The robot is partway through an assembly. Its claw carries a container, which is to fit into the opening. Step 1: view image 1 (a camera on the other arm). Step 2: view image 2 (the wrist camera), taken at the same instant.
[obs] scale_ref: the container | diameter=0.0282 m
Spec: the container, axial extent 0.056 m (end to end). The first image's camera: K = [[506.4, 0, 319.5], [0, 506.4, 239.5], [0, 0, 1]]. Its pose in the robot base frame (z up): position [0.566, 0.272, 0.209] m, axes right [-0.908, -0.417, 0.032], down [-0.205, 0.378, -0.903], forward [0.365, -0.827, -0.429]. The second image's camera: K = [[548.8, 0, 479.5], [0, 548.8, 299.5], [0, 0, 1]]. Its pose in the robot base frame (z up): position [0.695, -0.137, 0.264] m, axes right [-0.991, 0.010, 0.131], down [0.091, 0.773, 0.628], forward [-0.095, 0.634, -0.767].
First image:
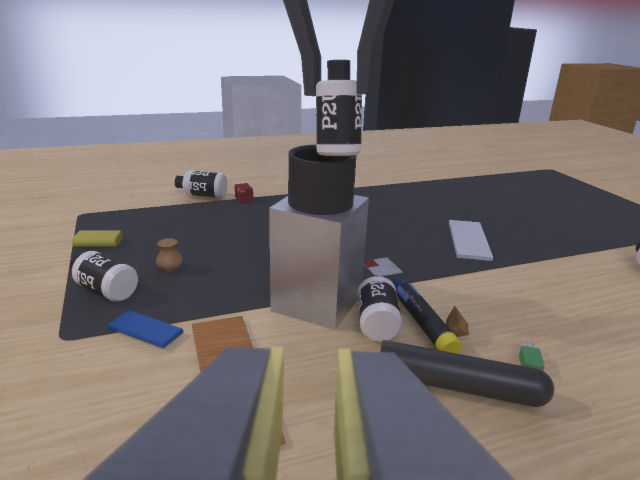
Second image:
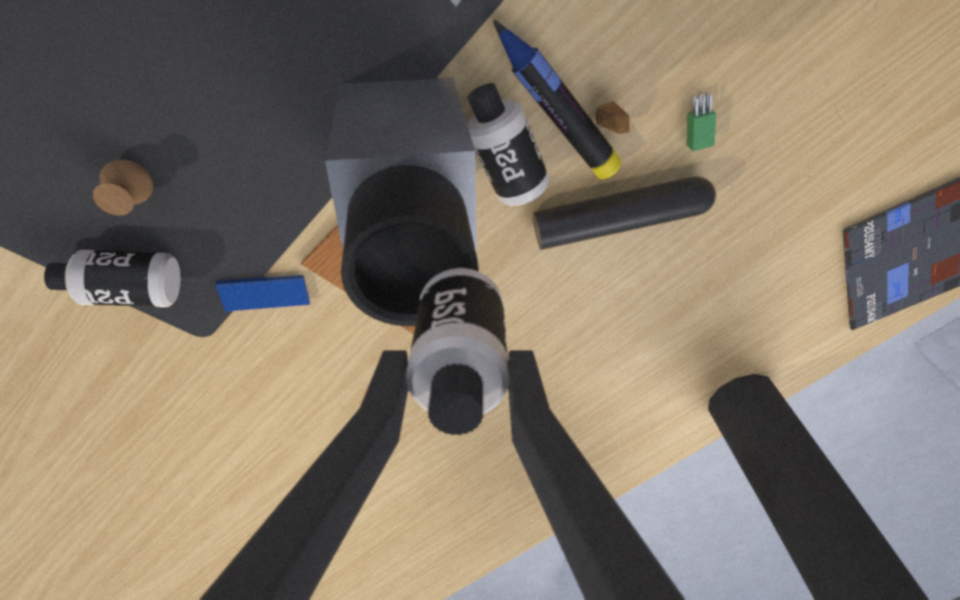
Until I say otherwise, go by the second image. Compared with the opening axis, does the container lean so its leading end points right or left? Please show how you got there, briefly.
Leading end at (462,303)
50 mm back along its center line: (456,398)
If it were straight, that would be at (481,420)
The difference has a component of 23.1 px left
At about 3.78 px/mm, that's 23.1 / 3.78 = 6.1 mm
Its back end leans asin(6.1 / 50) = 7° that way, so its leading end points right
Final answer: Right

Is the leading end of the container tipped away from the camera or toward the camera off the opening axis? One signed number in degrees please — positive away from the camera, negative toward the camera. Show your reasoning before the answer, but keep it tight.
Leading end at (462,303)
50 mm back along its center line: (456,398)
If it were straight, that would be at (481,420)
The difference has a component of 21.7 px toward the camera
At about 2.44 px/mm, that's 21.7 / 2.44 = 8.9 mm
Its back end leans asin(8.9 / 50) = 10° that way, so its leading end points away from the camera
Final answer: 10

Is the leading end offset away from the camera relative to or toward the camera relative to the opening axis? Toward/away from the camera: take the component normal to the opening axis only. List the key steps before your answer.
The second image: leading end at (462,303), opening at (411,275)
The first image: leading end at (339,154), opening at (322,153)
Let g be the gap along the axis, d the offset away from the second image's camera, and s the offset to the right in the second image
s ≈ 15.8 mm
In the second image it looks 10.3 mm out along the axis: 0.59 g + 0.8 d - 0.06 s = 10.3
In the first image it looks -0.3 mm out along the axis: 0.96 g - 0.25 d - 0.1 s = -0.3
Solving: g = 4.2 mm, d = 11.0 mm
Final answer: Away

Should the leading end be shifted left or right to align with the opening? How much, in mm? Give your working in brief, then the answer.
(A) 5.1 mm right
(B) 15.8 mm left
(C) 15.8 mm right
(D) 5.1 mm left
Leading end at (462,303), opening at (411,275)
Gap along the axis ≈ 4.2 mm
Pushed straight in, it lands at (460,295)
Its miss has a component of 46.9 px right
Scale that way ≈ 2.97 px/mm
Offset = 46.9 / 2.97 = 15.8 mm
Final answer: B
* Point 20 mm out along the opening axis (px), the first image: (323,123)
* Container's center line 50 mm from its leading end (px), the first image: (338,71)
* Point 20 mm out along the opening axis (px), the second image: (413,314)
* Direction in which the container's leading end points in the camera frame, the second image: [0.00, -0.49, 0.87]
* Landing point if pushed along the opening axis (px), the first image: (338,160)

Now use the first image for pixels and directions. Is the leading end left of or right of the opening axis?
Right

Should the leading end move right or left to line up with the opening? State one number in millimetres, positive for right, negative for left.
-10.8
